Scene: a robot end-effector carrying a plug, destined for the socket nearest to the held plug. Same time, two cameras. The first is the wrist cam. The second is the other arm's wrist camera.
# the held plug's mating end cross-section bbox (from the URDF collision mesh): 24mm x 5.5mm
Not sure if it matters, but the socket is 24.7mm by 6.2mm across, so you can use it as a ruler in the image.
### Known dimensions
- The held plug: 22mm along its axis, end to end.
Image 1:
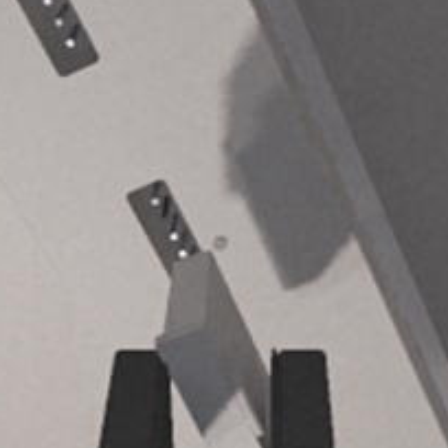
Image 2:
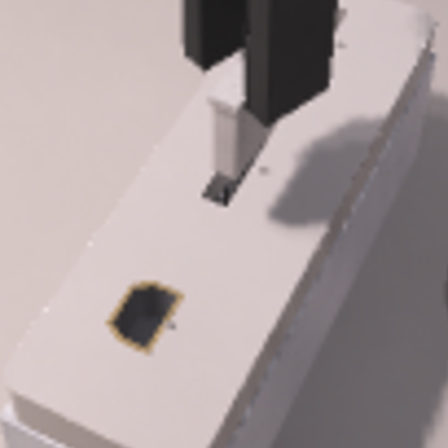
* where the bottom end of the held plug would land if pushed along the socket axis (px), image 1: (228, 272)
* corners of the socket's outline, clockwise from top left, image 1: (123, 194), (163, 177), (237, 319), (200, 333)
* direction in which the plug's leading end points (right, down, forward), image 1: [0.01, -0.55, 0.83]
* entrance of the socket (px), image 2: (239, 161)
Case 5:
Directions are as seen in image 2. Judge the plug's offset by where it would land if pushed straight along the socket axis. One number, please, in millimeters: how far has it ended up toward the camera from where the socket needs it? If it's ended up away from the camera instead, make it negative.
+6.4 mm
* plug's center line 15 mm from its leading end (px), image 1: (223, 391)
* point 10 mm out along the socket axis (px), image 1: (179, 292)
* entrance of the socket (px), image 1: (182, 258)
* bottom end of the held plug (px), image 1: (226, 329)
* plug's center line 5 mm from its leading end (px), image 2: (253, 119)
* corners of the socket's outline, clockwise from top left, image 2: (250, 118), (276, 127), (226, 207), (200, 196)
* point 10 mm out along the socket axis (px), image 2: (240, 131)
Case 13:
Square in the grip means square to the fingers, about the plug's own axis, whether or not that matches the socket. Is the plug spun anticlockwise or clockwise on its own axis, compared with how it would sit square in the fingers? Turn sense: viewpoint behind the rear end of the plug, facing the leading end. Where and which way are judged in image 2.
anticlockwise
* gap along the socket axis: 16.1 mm
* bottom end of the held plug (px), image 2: (252, 135)
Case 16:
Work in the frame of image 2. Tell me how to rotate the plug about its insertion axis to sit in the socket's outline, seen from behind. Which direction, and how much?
Counterclockwise, 2 degrees
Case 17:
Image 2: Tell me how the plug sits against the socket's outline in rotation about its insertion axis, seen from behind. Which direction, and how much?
Clockwise, 2 degrees
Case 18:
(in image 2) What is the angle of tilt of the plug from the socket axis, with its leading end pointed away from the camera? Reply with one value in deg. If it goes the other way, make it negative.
-1
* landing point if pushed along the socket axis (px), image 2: (250, 185)
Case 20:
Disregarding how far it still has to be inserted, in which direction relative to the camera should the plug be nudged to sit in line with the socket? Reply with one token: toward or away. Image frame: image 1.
toward
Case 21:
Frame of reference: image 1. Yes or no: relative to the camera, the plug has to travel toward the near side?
Yes
